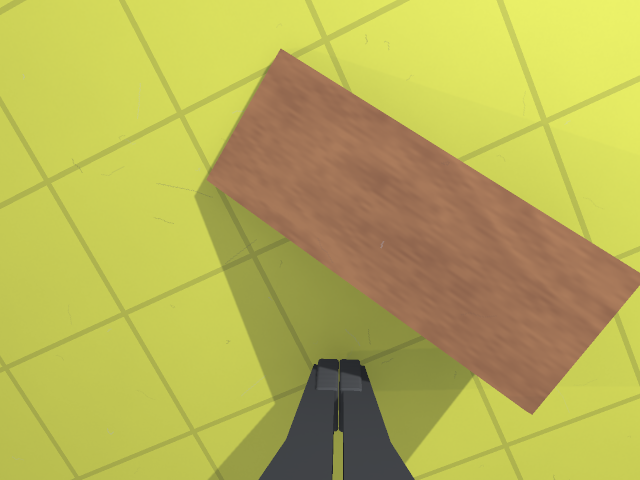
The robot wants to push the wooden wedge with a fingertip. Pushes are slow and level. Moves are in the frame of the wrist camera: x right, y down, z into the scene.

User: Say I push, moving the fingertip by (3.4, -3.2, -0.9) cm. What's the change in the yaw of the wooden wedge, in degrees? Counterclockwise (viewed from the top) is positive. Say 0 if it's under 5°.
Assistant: 22

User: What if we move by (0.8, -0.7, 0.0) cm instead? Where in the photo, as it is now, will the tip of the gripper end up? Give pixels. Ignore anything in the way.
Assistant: (364, 356)

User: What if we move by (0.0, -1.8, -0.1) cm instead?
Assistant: (339, 321)
